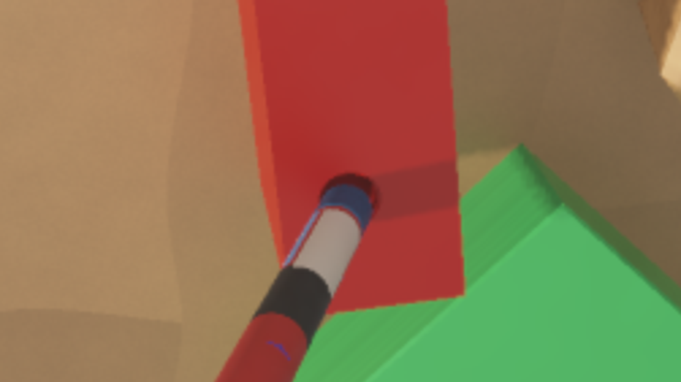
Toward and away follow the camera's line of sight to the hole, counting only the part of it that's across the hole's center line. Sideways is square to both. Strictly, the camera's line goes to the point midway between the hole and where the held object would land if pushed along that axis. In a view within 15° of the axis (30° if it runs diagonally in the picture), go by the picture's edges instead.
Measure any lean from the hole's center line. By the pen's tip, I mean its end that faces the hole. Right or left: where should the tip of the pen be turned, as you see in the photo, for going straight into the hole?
left

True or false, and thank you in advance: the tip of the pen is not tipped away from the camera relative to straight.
False

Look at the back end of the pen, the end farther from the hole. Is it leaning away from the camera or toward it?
Toward it

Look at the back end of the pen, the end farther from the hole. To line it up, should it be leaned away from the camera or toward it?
Away
